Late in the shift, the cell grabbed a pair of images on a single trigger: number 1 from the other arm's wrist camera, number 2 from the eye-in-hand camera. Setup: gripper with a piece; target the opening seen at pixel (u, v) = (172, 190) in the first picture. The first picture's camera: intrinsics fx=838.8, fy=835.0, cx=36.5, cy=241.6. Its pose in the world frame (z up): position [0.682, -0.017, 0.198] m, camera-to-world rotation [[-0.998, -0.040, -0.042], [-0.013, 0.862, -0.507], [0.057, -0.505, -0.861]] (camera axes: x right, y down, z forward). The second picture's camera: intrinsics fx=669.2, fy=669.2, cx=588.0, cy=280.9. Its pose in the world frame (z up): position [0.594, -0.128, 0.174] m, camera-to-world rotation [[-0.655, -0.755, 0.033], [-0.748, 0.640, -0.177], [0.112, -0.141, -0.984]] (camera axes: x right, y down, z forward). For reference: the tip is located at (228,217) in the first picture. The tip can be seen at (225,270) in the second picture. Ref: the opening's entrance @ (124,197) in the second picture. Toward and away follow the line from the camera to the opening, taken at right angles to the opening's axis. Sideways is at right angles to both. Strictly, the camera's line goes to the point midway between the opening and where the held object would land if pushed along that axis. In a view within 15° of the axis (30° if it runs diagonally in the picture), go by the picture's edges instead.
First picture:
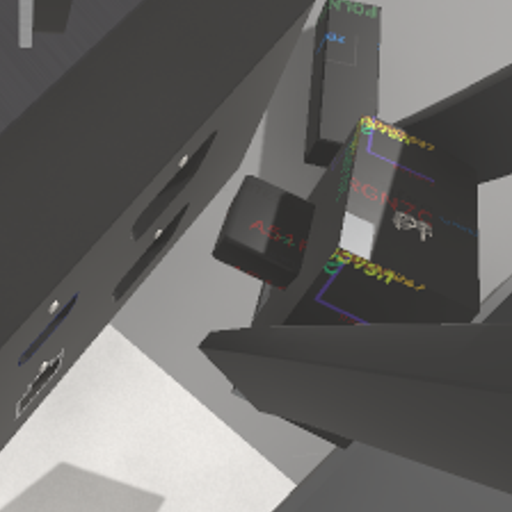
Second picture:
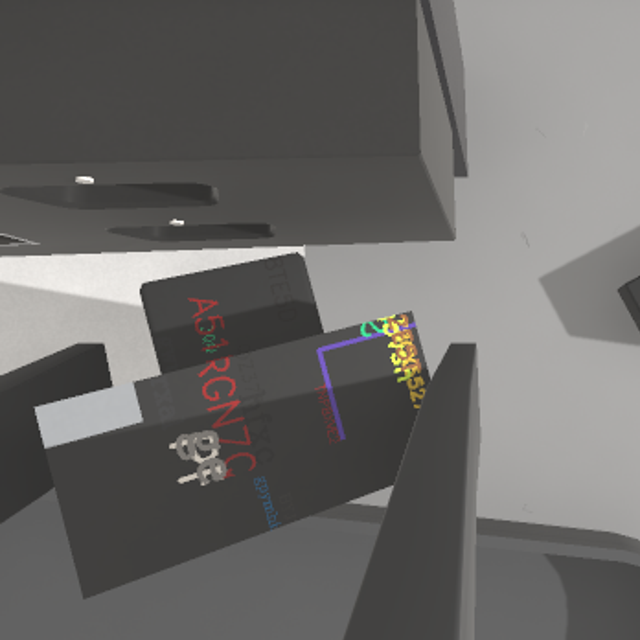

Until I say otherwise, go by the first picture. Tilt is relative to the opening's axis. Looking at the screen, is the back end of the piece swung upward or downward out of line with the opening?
upward

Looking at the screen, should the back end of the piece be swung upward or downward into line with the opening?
downward

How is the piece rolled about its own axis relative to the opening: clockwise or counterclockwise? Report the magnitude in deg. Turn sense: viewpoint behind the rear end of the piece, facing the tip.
19° clockwise

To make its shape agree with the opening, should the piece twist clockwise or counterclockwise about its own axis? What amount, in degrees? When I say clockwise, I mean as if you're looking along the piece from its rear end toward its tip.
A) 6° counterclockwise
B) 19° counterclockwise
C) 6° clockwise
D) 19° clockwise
B

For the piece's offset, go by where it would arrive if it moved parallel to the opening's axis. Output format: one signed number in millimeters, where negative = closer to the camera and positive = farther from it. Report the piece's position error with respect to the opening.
14.6

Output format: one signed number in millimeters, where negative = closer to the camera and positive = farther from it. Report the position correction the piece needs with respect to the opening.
-14.6

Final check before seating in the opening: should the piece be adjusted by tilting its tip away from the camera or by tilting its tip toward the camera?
It should be adjusted by tilting its tip 11° away from the camera.

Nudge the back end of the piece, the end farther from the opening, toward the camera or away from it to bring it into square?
Toward the camera
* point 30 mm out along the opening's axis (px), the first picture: (315,283)
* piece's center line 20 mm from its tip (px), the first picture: (323,262)
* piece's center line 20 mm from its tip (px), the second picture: (257,390)
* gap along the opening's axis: 9.5 mm
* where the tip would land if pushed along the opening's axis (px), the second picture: (225,213)
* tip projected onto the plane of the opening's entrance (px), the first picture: (187,191)

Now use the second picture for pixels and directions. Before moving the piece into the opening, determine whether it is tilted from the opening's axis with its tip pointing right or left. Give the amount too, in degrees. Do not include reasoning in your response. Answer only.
14° left

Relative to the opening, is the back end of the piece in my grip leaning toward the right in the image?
Yes
